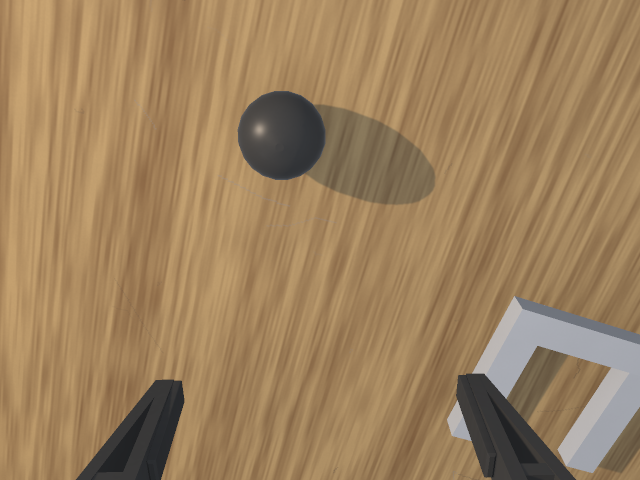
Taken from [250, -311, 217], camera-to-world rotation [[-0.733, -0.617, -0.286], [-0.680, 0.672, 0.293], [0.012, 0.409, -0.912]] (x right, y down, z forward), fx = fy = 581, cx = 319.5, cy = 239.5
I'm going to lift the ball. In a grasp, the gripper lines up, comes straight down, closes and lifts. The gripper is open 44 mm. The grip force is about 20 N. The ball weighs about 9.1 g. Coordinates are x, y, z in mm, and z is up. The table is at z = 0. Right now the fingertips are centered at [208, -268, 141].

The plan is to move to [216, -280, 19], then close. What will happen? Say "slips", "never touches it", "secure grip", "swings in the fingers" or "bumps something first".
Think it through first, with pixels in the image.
Open fingertips: [257, 125] and [385, 123]
Their height above the table: 19 mm
Way in: a finger hits the ball at [254, 137].
Answer: bumps something first
